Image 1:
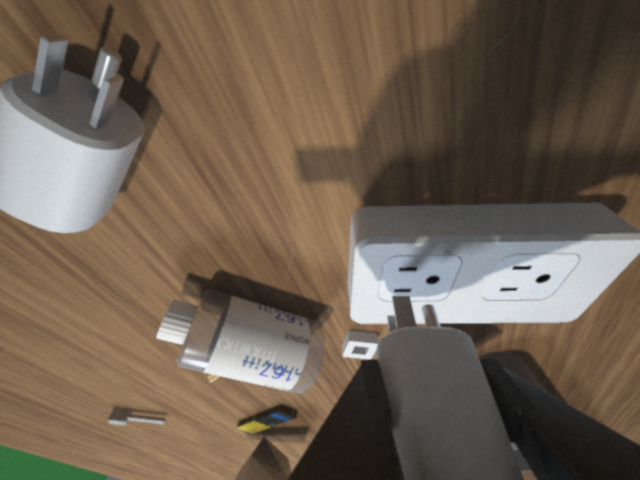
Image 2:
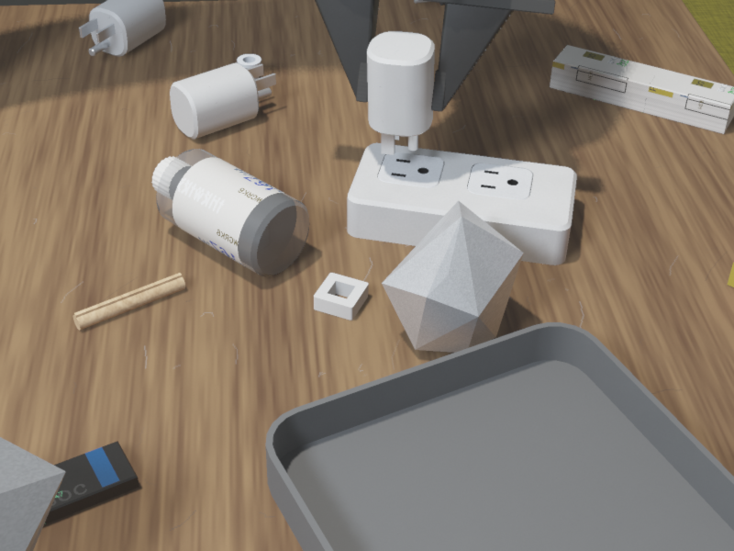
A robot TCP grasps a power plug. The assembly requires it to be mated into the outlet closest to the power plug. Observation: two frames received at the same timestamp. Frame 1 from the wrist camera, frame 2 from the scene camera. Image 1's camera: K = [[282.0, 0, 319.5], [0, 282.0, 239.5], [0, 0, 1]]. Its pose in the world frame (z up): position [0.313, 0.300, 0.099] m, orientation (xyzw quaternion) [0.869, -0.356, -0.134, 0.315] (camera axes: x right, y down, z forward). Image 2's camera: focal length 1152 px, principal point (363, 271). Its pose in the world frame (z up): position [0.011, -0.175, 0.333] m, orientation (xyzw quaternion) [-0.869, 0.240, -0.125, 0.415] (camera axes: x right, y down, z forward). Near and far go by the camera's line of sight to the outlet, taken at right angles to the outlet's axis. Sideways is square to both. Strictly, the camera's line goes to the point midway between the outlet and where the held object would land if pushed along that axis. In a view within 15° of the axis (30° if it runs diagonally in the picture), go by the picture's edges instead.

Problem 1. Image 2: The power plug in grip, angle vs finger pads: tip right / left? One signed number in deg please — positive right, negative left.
2

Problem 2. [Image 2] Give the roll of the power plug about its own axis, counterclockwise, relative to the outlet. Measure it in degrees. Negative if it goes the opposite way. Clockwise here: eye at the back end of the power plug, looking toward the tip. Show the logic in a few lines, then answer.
Across its tip, its midline runs from (384, 145) to (417, 149)
Matched to the outlet, that would run from (384, 145) to (417, 149)
So it's rolled about 0°
=> 0

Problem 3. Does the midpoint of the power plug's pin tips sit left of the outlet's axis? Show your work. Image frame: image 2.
Tip at (401, 147), outlet at (411, 169)
Gap along the axis ≈ 12.2 mm
Pushed straight in, it lands at (400, 168)
Its miss has a component of 11.2 px left
Scale that way ≈ 2.05 px/mm
Offset = 11.2 / 2.05 = 5.5 mm
=> yes

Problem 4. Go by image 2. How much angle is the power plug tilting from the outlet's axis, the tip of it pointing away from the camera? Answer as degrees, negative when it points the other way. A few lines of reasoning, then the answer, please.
If it were straight, the power plug would be seen about 58° from end-on
It's seen about 55° from end-on
Its back end leans 58 - 55 = 3° toward the camera, so its tip points away from the camera
=> 3
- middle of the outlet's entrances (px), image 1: (418, 280)
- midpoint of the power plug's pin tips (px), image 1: (411, 306)
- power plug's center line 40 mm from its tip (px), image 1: (441, 433)
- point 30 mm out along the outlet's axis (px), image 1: (441, 350)
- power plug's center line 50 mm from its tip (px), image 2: (400, 56)
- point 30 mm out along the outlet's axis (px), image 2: (414, 115)
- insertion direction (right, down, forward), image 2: [-0.02, 0.78, 0.62]
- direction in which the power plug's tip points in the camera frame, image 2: [0.02, 0.75, 0.66]
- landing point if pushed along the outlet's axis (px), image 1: (404, 281)
